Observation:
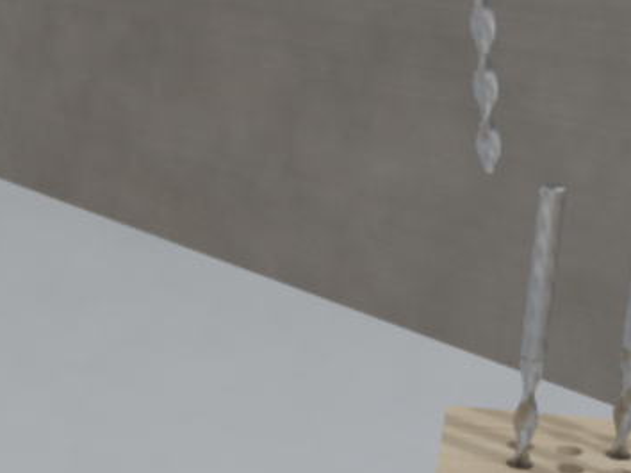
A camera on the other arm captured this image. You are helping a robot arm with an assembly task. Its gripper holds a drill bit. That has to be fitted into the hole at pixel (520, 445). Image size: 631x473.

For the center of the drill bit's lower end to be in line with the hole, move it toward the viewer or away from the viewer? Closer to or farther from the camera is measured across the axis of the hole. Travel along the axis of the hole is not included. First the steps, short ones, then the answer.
Leading end at (489, 169), hole at (520, 445)
Gap along the axis ≈ 46.3 mm
Pushed straight in, it lands at (462, 426)
Its miss has a component of 13.7 px away from the viewer
Scale that way ≈ 2.14 px/mm
Offset = 13.7 / 2.14 = 6.4 mm
=> toward

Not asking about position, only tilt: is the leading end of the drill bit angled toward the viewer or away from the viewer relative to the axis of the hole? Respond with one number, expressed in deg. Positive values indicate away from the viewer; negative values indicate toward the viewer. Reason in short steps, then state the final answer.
If it were straight, the drill bit would be seen about 78° from end-on
It's seen about 71° from end-on
Its back end leans 78 - 71 = 7° toward the viewer, so its leading end points away from the viewer
=> +7

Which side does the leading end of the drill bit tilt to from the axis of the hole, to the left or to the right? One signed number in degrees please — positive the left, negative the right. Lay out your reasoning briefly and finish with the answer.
Leading end at (489, 169)
20 mm back along its center line: (484, 49)
If it were straight, that would be at (502, 45)
The difference has a component of 17.7 px to the left
At about 6.47 px/mm, that's 17.7 / 6.47 = 2.7 mm
Its back end leans asin(2.7 / 20) = 8° that way, so its leading end points to the right
=> -8
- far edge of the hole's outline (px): (520, 440)
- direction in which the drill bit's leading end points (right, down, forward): [0.18, 0.87, 0.46]
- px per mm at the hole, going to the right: 6.0
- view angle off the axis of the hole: 68 deg
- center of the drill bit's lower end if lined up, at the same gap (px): (552, 181)
